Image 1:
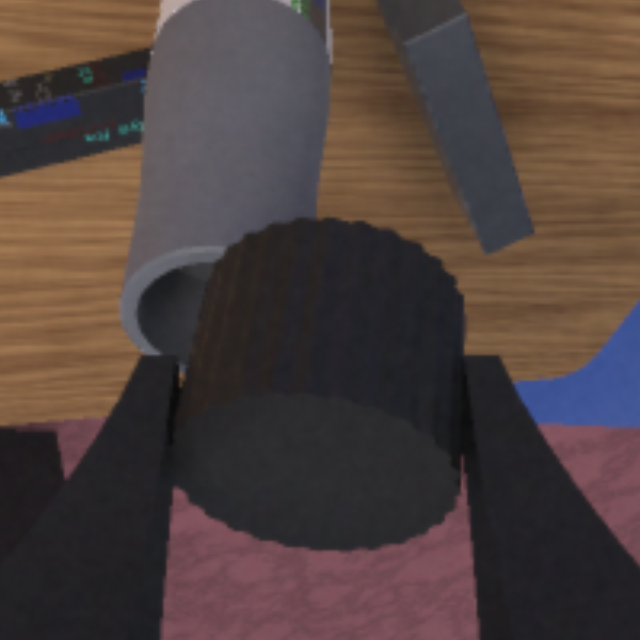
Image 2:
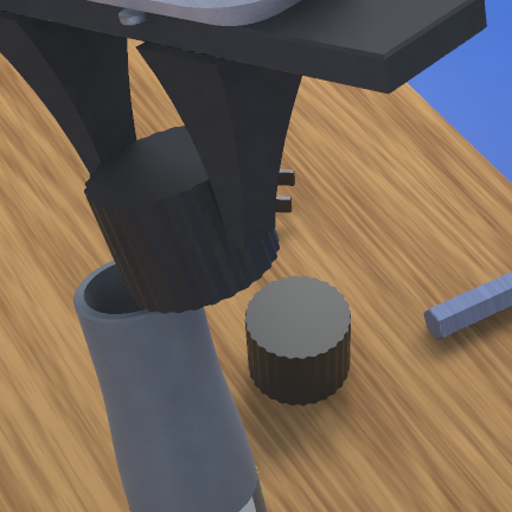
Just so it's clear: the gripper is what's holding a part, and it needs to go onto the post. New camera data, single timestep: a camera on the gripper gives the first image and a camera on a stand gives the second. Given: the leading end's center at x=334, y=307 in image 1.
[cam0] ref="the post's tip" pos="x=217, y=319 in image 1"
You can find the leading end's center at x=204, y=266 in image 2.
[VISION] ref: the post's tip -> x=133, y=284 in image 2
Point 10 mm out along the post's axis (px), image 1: x=211, y=380
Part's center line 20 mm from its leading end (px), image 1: x=316, y=449
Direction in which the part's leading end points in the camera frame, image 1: [0.11, -0.72, 0.69]
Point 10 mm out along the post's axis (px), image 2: x=121, y=243
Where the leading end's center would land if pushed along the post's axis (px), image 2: x=209, y=285
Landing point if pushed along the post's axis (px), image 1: x=334, y=280
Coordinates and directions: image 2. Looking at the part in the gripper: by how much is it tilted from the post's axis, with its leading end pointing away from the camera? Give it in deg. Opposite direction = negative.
-3
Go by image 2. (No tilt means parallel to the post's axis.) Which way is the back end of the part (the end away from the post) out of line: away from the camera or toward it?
Away from the camera
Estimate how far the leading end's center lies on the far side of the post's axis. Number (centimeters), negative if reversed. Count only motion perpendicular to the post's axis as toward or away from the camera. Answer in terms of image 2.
-0.80
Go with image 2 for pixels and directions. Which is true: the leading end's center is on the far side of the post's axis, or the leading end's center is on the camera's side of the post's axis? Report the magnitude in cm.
Camera's side, 0.80 cm
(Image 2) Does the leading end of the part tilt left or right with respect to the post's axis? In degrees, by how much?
Right, 7 degrees
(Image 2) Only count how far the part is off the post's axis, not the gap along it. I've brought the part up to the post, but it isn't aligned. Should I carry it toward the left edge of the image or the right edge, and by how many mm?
The left edge, 14.5 mm
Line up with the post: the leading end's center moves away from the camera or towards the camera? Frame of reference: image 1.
Away
